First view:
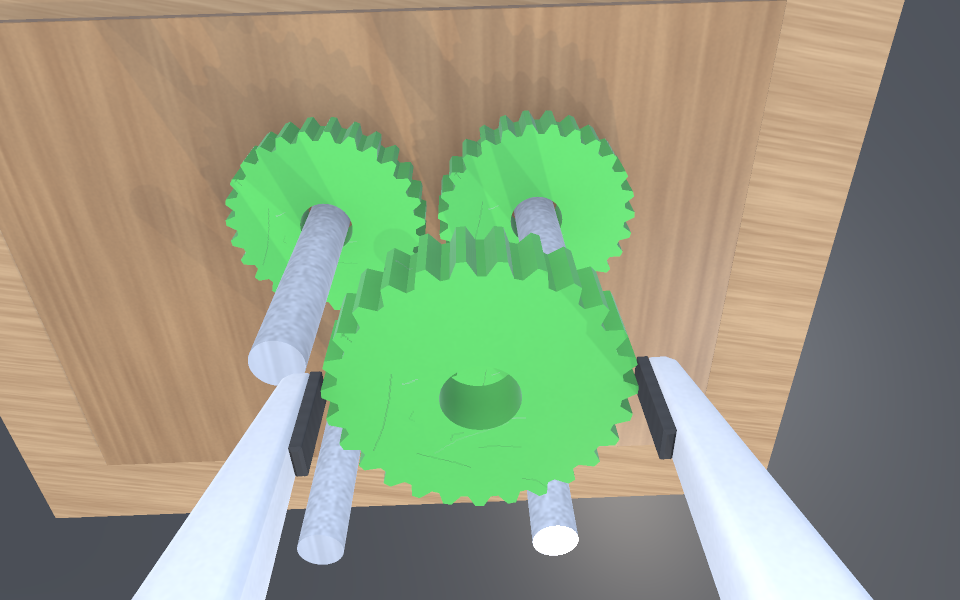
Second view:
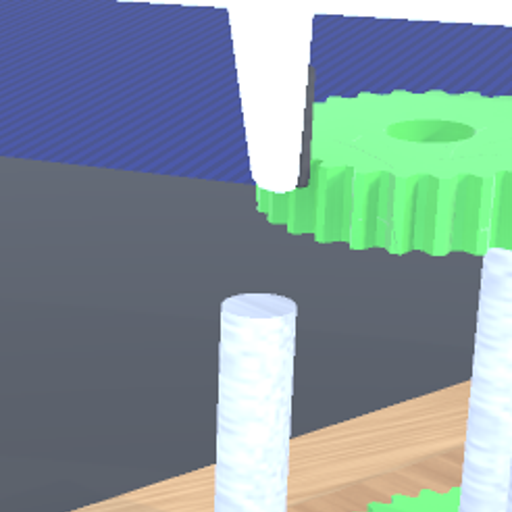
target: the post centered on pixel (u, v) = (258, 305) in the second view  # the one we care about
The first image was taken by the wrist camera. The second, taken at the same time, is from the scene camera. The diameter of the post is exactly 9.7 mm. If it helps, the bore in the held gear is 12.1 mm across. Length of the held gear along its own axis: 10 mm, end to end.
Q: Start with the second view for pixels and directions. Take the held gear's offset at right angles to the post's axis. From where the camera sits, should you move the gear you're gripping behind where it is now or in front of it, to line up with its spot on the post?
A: In front

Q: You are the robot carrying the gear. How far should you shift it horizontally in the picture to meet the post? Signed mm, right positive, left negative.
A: -20.8 mm

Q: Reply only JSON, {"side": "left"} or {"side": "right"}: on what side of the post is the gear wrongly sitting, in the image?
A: {"side": "right"}

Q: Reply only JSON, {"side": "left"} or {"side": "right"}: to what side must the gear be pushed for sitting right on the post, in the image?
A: {"side": "left"}
